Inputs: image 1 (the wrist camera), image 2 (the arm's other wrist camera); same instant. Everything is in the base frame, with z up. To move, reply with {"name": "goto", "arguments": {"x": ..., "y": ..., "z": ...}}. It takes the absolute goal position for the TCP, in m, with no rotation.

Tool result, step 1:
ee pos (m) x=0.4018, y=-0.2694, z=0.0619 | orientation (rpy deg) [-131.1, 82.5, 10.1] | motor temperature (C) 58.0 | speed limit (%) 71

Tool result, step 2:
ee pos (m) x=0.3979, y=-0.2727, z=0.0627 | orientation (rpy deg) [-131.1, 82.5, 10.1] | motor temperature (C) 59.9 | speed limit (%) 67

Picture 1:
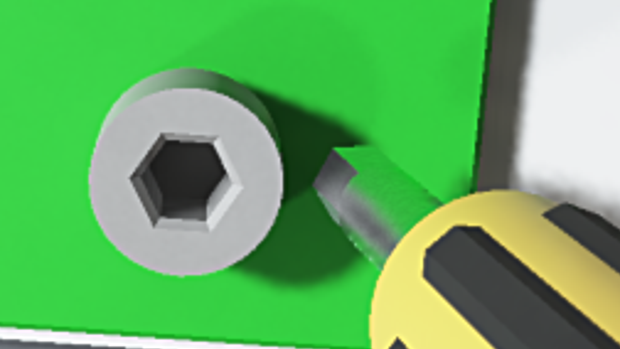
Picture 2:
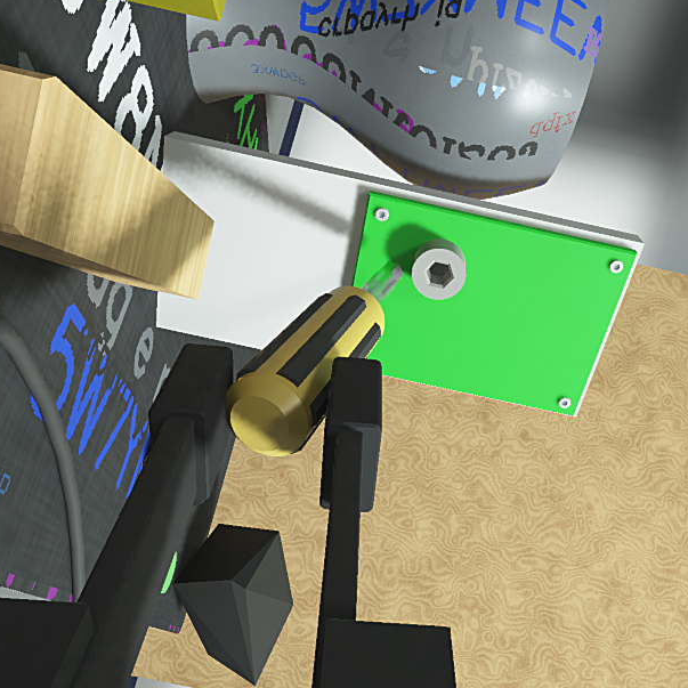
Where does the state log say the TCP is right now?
x=0.3979, y=-0.2727, z=0.0627
